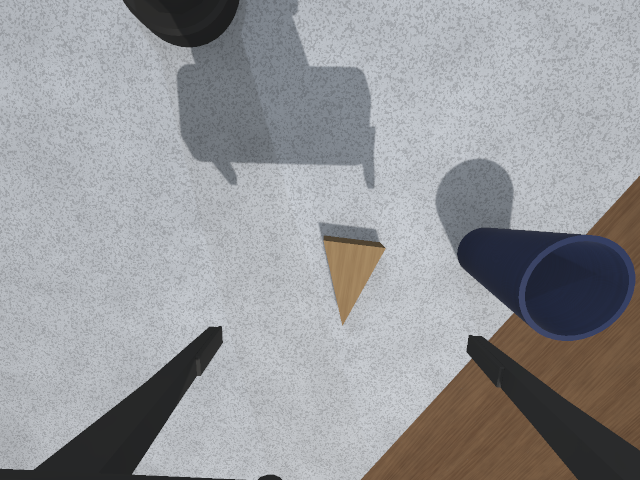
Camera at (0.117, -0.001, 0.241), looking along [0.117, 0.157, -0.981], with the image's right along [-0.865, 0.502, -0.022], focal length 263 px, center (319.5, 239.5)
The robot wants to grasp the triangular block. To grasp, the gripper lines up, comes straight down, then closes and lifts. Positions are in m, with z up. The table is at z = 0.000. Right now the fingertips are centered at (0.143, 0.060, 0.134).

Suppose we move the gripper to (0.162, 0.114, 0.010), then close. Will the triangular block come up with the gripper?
Yes.

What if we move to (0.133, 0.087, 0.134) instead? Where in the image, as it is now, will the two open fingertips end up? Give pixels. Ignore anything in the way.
(274, 371) and (512, 380)

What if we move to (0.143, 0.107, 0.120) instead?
(283, 390) and (489, 398)
